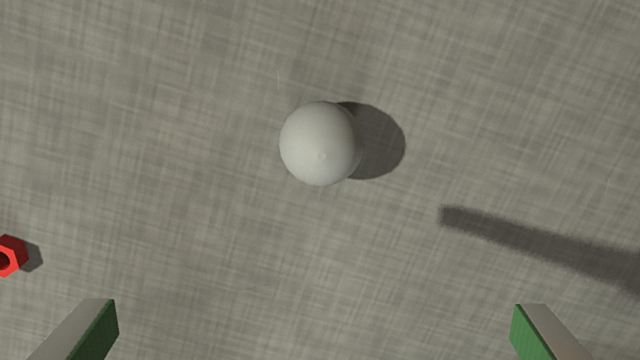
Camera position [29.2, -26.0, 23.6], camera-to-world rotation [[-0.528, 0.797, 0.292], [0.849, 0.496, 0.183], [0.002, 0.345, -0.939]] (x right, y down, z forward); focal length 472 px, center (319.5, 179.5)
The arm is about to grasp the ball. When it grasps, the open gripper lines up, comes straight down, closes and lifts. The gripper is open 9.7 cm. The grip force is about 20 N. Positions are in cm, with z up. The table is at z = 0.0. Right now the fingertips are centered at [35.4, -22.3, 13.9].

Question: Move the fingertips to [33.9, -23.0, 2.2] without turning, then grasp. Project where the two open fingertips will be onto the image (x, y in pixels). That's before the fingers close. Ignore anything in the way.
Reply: [216, 132] and [424, 135]

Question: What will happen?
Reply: It's held firmly, and lifts cleanly.

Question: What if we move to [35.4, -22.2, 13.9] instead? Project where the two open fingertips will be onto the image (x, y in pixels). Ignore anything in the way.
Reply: [119, 317] and [512, 321]
